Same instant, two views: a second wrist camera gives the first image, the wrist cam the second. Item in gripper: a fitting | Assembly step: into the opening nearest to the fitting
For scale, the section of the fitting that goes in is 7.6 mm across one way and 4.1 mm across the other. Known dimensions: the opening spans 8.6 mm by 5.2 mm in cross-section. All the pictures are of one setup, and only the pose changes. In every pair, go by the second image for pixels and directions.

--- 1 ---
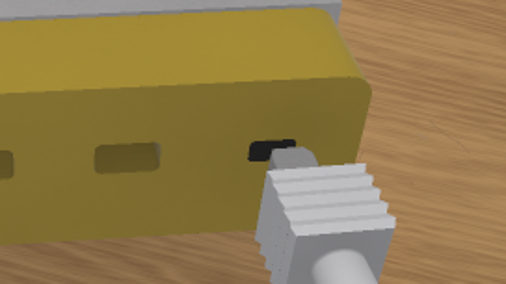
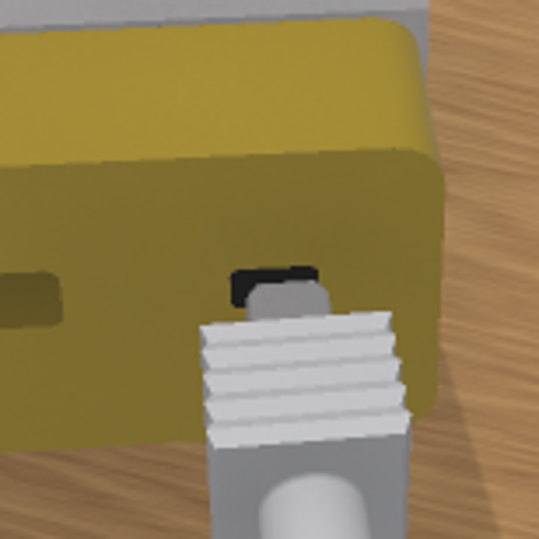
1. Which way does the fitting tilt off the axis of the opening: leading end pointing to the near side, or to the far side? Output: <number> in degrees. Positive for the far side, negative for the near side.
0
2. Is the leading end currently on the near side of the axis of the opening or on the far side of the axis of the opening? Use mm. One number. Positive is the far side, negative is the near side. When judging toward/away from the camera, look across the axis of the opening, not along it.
-4
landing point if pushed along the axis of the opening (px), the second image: [283, 259]

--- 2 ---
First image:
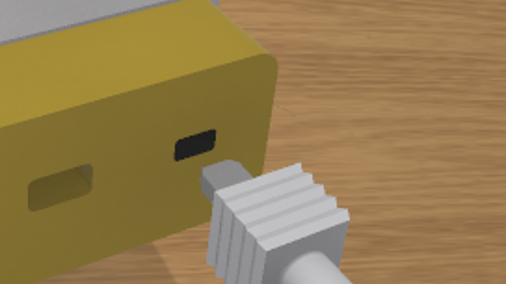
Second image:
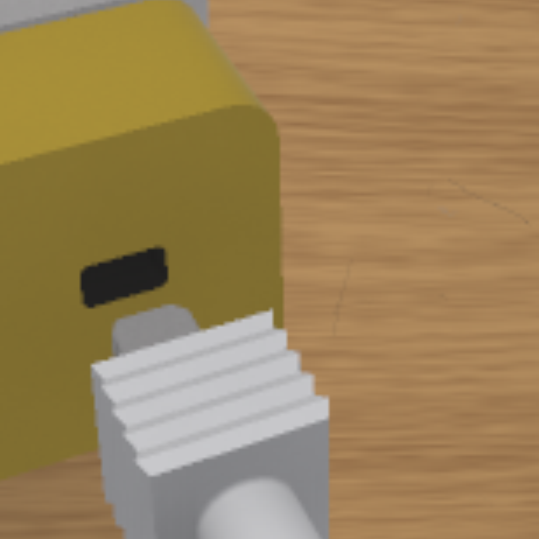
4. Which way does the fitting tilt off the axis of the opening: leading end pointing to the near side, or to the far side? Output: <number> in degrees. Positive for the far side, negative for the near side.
0
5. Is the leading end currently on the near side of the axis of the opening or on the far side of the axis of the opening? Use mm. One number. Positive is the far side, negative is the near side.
0
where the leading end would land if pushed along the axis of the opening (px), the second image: [121, 278]
